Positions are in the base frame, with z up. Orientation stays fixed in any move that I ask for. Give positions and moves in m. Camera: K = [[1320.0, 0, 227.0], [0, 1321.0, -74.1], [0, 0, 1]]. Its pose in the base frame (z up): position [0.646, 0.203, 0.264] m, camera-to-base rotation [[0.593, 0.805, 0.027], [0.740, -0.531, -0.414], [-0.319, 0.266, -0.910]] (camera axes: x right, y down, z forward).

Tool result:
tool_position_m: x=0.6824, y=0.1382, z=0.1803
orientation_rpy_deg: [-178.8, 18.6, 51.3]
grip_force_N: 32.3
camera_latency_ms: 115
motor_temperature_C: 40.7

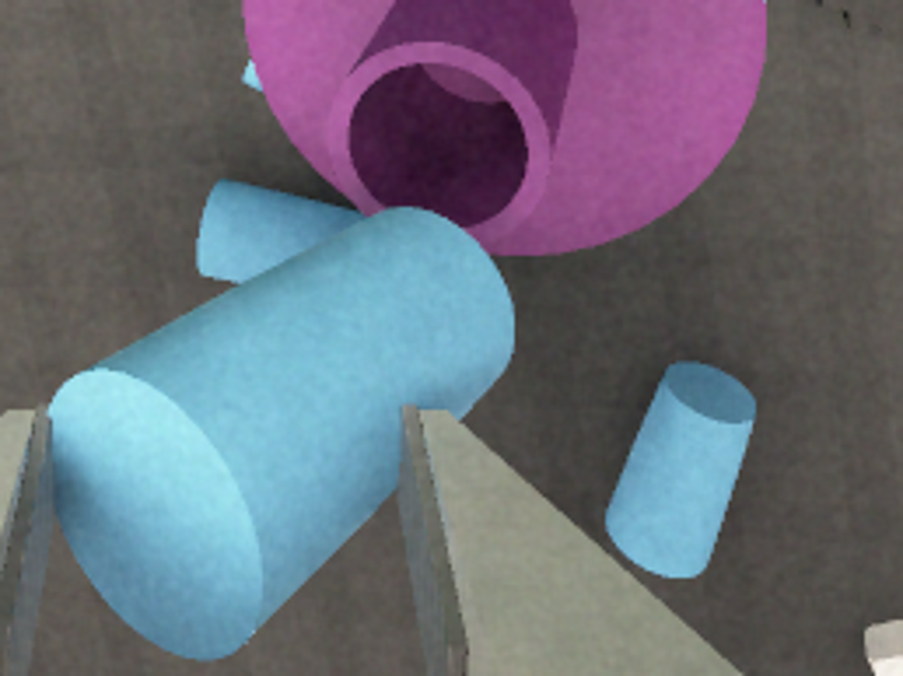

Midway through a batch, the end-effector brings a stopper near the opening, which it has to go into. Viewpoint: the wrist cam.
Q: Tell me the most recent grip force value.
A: 32.3 N
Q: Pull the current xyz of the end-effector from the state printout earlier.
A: x=0.6824, y=0.1382, z=0.1803
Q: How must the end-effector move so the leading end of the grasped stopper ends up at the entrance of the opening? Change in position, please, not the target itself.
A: x=-0.0039, y=-0.0026, z=-0.0301
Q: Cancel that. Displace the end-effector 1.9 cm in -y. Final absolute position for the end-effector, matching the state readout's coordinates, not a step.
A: x=0.6824, y=0.1192, z=0.1803
